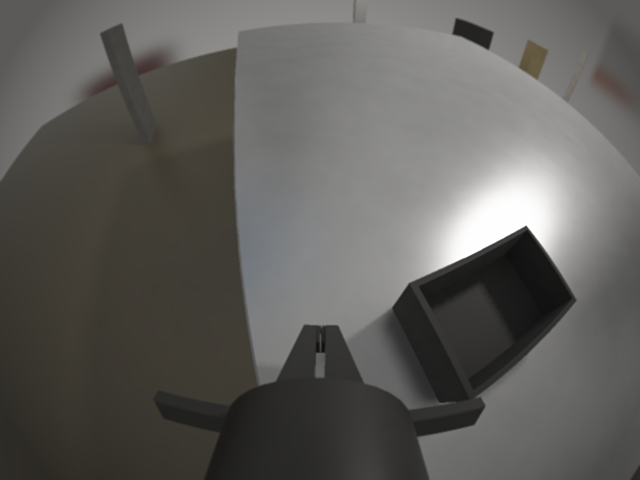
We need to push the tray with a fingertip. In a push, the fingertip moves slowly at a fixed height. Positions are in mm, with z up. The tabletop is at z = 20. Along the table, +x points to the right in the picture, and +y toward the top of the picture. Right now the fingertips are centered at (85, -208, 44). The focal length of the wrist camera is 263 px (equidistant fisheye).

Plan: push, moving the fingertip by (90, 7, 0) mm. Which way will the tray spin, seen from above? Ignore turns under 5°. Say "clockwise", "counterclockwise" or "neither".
neither
